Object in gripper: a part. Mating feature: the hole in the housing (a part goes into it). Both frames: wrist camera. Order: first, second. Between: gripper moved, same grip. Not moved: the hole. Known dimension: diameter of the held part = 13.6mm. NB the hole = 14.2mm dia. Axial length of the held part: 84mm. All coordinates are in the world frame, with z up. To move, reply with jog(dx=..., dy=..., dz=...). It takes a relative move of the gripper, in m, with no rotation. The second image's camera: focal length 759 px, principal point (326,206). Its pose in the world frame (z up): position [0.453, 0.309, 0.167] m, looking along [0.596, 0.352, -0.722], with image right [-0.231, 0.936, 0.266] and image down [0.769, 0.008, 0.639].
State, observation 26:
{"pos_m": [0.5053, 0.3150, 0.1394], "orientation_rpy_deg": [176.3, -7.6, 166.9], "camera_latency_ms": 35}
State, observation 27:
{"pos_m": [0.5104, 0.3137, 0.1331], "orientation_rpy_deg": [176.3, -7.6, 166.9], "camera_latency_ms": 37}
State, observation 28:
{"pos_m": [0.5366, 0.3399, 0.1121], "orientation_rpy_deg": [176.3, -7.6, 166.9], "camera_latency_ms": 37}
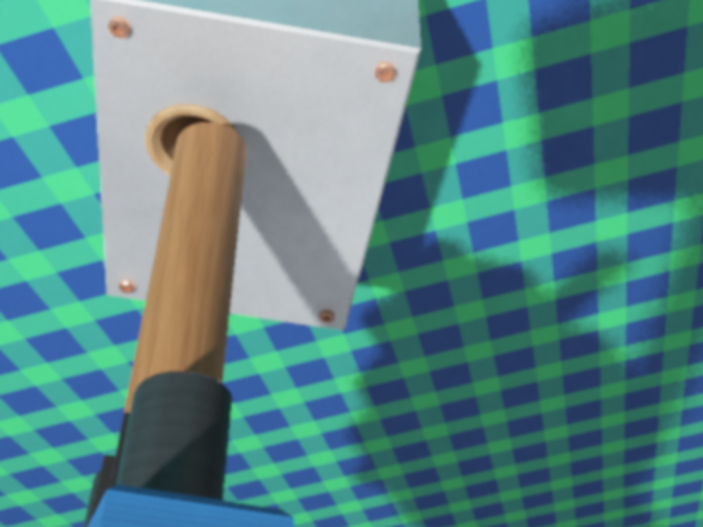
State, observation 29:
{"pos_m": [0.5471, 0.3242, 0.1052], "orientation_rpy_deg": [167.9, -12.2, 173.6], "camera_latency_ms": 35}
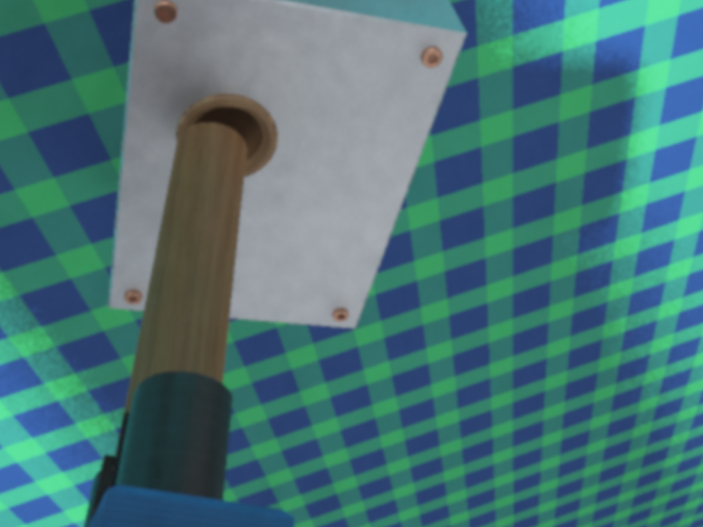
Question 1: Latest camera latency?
35 ms
